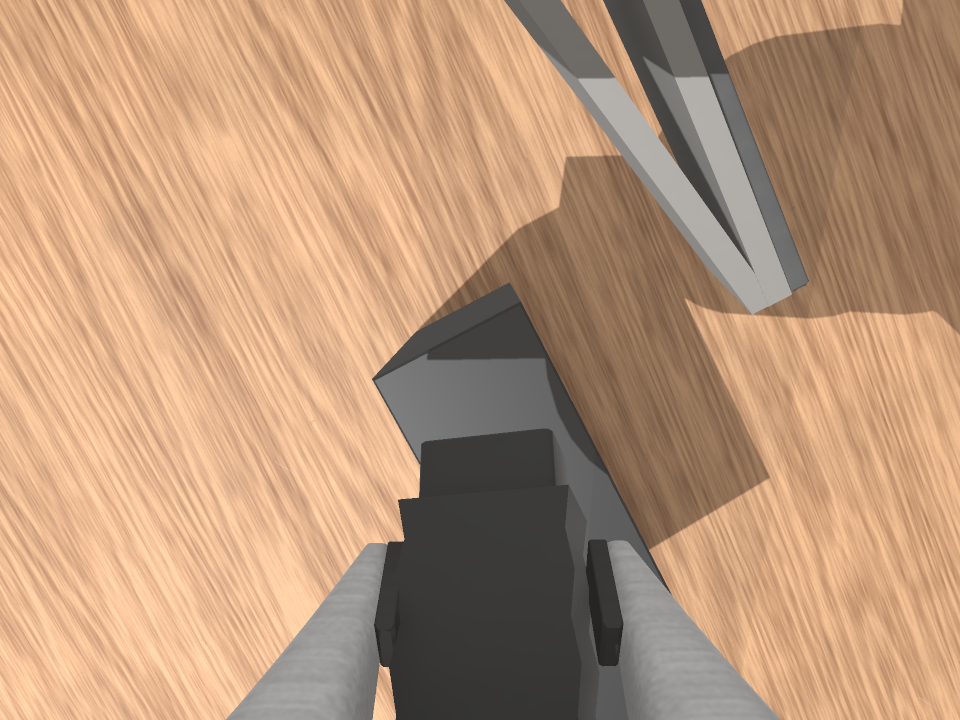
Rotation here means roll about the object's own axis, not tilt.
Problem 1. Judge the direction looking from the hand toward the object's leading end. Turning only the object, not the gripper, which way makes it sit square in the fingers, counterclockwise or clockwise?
clockwise

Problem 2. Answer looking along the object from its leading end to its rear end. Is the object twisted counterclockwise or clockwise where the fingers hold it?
clockwise
